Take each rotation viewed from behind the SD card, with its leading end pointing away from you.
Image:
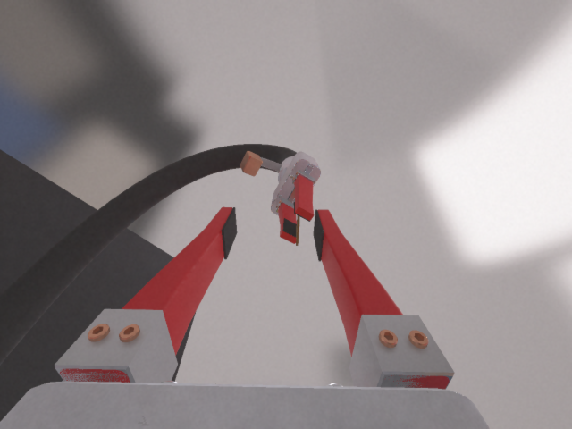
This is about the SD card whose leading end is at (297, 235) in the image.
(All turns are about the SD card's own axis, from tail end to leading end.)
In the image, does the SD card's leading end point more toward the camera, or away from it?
toward

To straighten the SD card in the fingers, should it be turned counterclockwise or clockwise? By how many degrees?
27° counterclockwise
